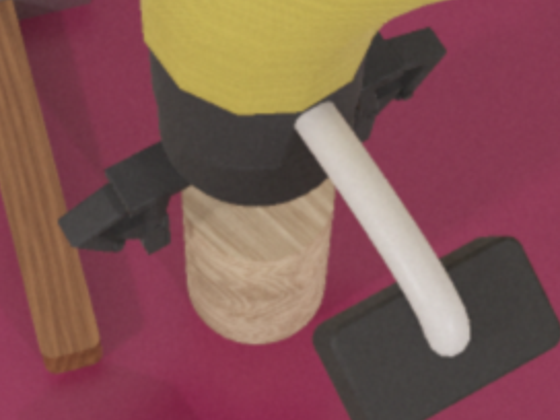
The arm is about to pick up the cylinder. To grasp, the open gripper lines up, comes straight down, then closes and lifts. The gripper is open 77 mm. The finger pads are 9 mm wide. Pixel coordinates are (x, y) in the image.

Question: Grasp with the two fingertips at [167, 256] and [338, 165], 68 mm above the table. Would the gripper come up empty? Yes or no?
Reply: No
